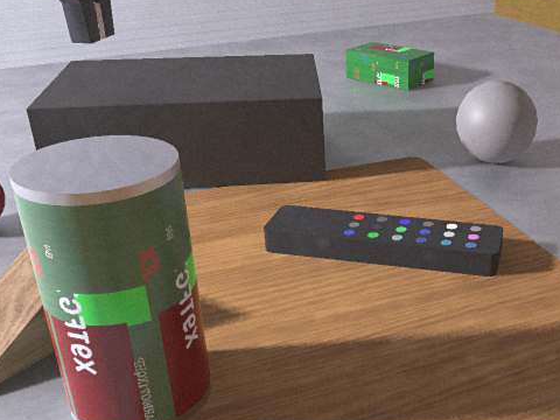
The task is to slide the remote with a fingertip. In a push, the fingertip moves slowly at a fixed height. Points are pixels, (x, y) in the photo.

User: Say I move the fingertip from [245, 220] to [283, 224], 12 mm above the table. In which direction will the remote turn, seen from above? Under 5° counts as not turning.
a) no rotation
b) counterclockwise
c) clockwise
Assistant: a
